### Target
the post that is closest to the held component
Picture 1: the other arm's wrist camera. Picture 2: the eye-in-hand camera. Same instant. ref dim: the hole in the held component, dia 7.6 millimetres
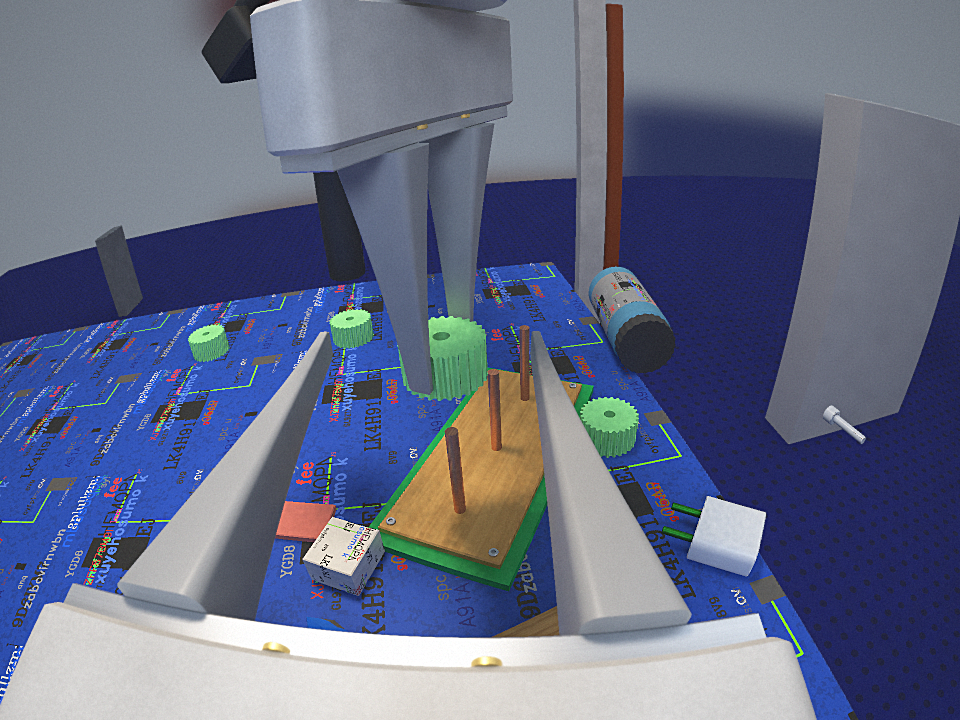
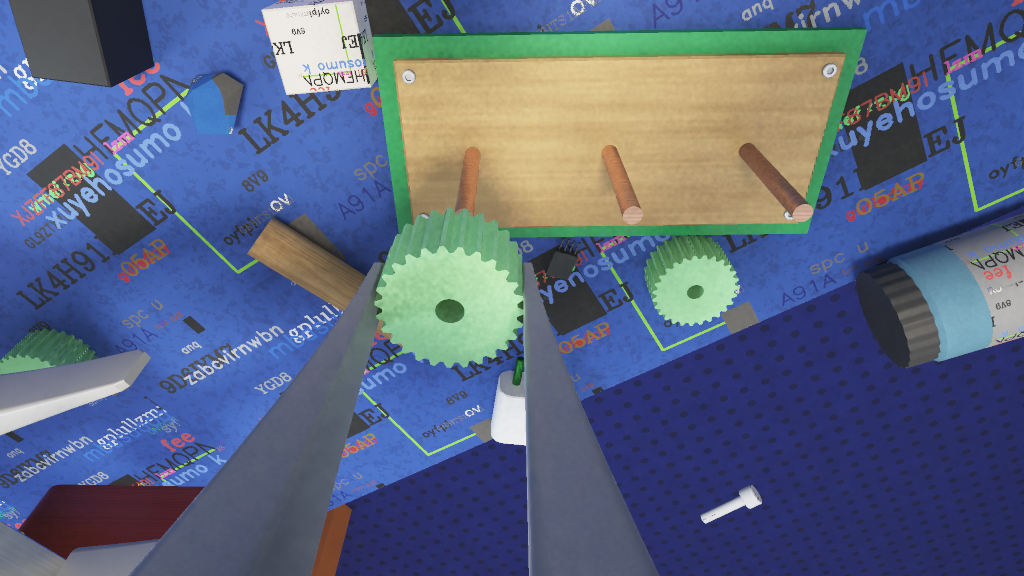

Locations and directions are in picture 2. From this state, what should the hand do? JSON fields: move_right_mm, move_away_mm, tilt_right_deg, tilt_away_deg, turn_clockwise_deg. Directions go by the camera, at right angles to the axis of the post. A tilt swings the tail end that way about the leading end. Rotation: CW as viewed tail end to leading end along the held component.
{"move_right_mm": 0.0, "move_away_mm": 0.2, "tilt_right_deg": 0, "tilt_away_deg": 0, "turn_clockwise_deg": 0}
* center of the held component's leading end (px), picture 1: (445, 376)
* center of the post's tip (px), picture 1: (451, 431)
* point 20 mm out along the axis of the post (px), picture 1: (447, 397)
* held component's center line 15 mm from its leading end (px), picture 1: (442, 347)
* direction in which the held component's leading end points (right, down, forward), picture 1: [0.05, 0.86, 0.51]
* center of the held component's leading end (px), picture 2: (456, 268)
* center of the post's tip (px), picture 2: (463, 217)
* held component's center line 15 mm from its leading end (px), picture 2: (451, 298)
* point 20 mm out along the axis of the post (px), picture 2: (459, 248)
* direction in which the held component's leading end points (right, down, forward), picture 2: [0.00, -0.56, 0.83]
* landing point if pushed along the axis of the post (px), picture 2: (463, 217)
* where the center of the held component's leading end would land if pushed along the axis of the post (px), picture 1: (451, 431)
